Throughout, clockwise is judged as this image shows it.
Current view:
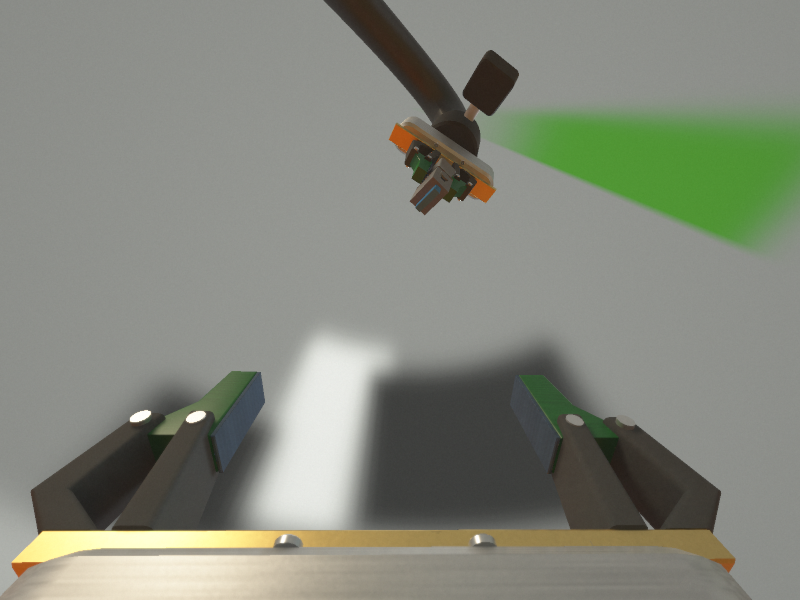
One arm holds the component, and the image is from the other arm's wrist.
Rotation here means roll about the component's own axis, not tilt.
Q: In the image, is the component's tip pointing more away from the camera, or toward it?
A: toward
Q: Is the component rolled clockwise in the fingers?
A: yes
